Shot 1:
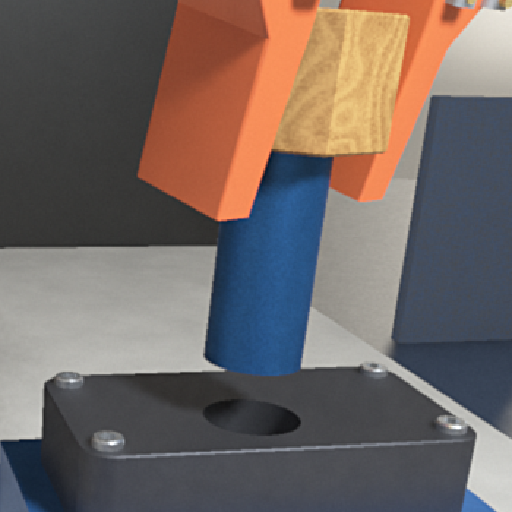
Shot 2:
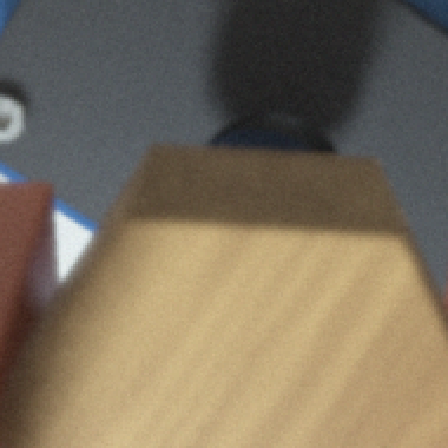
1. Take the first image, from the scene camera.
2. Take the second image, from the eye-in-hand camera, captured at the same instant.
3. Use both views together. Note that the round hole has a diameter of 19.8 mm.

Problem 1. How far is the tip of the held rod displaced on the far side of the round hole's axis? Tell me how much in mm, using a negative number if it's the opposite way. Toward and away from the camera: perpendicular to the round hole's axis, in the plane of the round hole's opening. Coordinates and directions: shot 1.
-1
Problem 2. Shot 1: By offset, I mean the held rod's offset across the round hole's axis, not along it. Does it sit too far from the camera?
No.
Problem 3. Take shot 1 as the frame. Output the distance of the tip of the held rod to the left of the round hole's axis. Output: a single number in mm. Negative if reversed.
1
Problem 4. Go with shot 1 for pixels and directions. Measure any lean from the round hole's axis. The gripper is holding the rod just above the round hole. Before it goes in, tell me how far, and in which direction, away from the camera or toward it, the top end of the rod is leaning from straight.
2 degrees, away from the camera
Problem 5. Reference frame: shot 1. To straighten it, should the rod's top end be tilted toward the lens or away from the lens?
Toward the lens, 2 degrees.
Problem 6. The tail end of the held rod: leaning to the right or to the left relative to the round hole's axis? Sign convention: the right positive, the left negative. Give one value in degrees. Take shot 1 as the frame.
1
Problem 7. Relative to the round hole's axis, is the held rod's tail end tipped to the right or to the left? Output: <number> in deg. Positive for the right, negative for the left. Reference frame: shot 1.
1
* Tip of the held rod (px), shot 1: (252, 360)
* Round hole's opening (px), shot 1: (251, 416)
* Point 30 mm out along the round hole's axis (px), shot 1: (268, 271)
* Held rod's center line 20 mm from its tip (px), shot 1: (265, 260)
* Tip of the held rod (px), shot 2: (255, 210)
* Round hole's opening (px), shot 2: (269, 190)
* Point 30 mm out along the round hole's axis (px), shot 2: (261, 258)
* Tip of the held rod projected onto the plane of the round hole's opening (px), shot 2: (258, 186)
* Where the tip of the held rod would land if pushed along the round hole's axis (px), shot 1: (245, 417)
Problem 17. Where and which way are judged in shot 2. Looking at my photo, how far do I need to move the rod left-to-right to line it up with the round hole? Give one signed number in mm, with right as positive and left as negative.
+1 mm
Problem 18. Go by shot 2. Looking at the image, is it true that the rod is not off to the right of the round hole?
Yes
